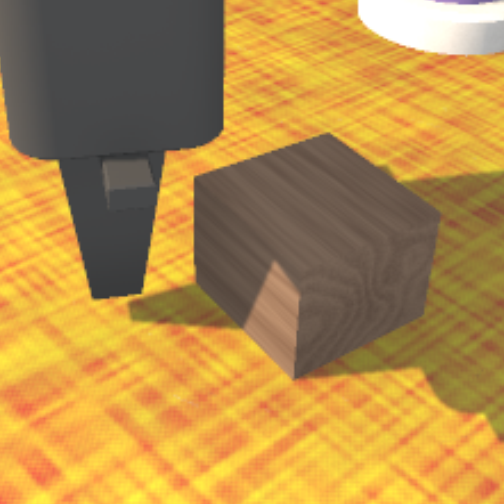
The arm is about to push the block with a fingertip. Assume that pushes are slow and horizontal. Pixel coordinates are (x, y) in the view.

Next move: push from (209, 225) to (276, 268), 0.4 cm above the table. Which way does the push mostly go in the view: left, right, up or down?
right

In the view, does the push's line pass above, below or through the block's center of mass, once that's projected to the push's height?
Through it

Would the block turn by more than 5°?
No.
